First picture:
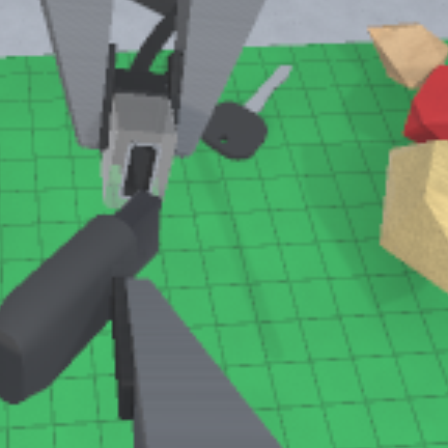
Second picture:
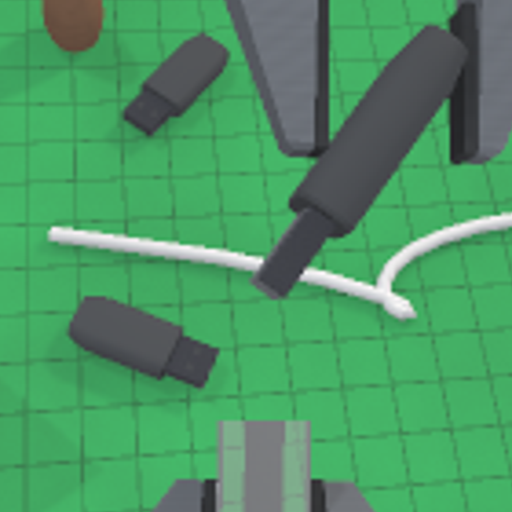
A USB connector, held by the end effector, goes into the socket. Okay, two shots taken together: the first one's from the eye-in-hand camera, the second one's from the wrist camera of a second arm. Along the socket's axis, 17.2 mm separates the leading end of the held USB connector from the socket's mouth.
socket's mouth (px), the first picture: (139, 172)
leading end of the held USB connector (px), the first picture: (149, 221)
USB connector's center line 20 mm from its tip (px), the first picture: (88, 282)
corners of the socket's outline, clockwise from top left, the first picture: (132, 144), (158, 147), (146, 198), (121, 195)
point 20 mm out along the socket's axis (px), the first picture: (148, 241)
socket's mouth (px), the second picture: (264, 420)
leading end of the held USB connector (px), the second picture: (265, 290)
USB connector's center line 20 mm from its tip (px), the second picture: (350, 172)
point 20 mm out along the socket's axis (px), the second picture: (266, 272)
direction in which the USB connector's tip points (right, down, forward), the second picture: [-0.58, 0.80, -0.17]
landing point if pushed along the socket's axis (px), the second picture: (264, 420)
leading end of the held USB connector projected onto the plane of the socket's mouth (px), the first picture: (141, 162)
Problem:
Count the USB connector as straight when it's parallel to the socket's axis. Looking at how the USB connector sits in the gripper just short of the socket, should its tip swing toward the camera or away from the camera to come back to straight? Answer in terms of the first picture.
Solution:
Its tip should swing 11° toward the camera.
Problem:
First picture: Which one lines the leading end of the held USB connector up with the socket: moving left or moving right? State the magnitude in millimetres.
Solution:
left, 0.6 mm
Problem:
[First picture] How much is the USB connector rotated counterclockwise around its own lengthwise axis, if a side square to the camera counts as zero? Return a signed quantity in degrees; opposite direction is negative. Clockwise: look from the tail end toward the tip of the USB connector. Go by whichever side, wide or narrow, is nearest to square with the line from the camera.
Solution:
32
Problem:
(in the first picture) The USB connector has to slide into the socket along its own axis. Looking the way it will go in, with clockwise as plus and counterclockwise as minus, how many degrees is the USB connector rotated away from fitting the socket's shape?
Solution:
-8°
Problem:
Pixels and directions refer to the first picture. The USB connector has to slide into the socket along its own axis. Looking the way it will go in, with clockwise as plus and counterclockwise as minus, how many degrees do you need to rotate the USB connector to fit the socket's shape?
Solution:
+8°
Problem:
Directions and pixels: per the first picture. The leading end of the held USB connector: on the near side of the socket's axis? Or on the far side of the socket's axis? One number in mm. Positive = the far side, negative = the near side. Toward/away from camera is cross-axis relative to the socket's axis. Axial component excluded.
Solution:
-2.3
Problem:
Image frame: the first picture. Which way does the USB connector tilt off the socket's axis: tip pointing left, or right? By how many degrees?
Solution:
right, 33°
